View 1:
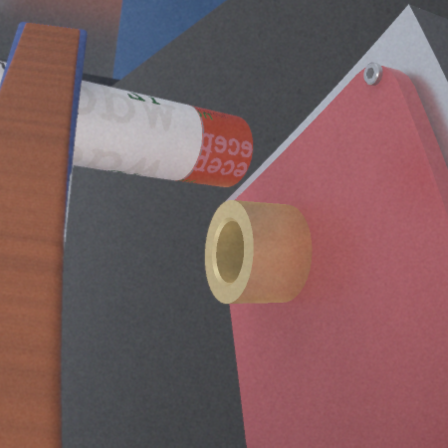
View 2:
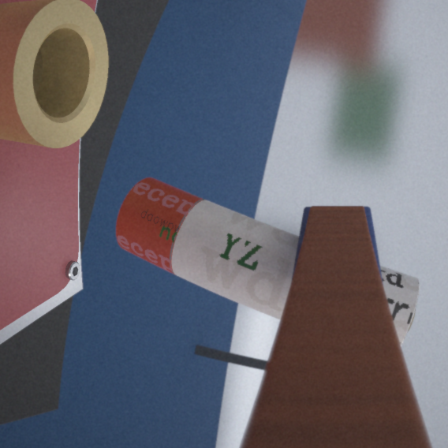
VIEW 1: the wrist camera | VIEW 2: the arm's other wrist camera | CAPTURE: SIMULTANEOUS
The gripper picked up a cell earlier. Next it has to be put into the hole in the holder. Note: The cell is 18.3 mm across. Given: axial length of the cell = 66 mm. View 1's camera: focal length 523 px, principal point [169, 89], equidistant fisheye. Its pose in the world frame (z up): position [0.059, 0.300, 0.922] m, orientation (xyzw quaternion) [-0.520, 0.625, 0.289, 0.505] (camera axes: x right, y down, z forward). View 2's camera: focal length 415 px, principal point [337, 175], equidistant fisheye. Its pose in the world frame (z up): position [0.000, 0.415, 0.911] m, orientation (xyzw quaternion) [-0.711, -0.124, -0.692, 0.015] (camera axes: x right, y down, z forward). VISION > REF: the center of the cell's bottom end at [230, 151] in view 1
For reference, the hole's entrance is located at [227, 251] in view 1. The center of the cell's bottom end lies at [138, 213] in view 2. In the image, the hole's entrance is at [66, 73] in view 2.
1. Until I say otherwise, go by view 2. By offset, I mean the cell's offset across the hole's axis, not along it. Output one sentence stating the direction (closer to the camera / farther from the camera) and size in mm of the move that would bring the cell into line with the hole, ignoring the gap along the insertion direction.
Move it 20 mm closer to the camera.
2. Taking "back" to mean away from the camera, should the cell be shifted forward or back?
forward
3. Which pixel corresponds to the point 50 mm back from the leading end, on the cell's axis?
[338, 296]
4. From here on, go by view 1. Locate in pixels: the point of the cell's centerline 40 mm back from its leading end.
[85, 124]
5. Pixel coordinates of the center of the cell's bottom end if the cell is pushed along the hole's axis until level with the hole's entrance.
[271, 156]
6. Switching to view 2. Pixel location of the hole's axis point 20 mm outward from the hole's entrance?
[144, 78]
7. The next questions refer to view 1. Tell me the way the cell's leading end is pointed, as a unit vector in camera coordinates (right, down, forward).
[0.85, 0.21, 0.49]
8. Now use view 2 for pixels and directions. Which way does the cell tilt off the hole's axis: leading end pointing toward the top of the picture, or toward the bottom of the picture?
up
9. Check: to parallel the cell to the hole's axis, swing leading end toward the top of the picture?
no
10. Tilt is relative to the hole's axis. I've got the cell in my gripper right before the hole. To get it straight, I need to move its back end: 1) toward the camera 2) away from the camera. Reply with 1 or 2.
2
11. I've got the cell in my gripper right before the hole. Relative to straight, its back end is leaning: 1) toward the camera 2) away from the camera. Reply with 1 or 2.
1
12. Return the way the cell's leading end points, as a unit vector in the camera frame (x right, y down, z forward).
[-0.94, -0.33, 0.09]
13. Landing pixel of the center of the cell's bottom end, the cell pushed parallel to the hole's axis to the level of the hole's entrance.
[97, 204]
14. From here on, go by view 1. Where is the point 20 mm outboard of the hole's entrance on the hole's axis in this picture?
[163, 248]
